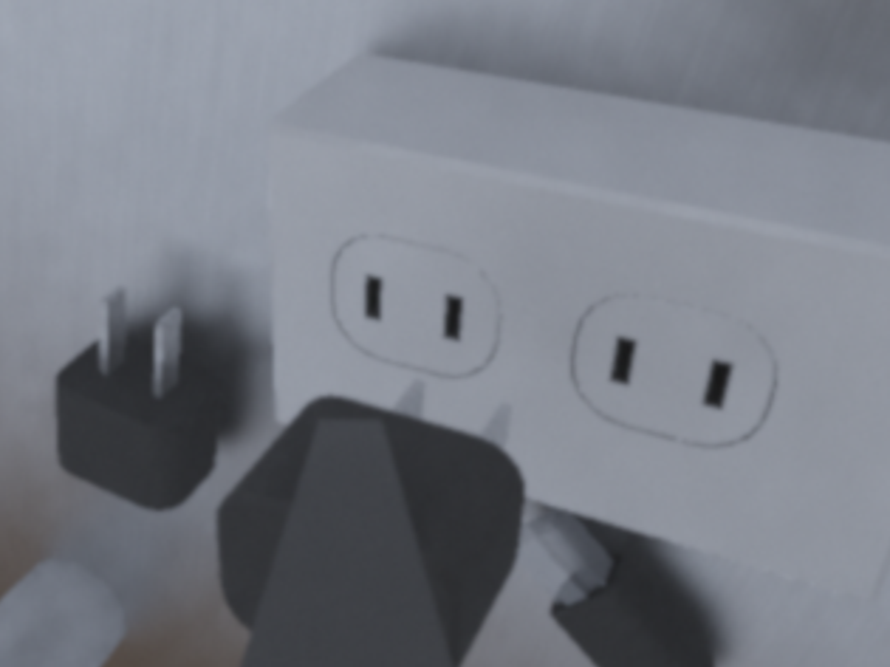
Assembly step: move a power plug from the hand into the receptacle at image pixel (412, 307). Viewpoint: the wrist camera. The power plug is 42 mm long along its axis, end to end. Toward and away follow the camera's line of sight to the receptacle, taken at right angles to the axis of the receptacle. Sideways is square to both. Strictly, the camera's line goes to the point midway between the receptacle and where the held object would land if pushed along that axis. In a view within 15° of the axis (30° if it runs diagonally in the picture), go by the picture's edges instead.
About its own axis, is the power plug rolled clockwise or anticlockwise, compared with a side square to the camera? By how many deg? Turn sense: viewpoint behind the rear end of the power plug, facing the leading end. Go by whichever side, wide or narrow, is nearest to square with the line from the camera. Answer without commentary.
Anticlockwise, 24 degrees
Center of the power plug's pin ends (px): (461,408)
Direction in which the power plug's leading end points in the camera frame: [0.46, -0.53, 0.71]
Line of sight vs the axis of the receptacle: 38 degrees
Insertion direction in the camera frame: [0.46, -0.53, 0.71]
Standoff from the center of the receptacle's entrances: 11.2 mm
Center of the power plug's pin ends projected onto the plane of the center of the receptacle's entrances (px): (490,368)
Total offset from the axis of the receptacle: 14.4 mm
